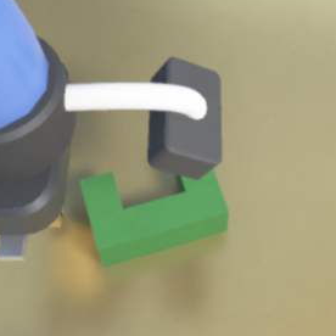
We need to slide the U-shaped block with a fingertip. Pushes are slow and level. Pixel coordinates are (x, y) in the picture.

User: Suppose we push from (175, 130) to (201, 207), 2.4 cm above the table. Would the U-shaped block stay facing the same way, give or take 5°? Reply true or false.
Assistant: false
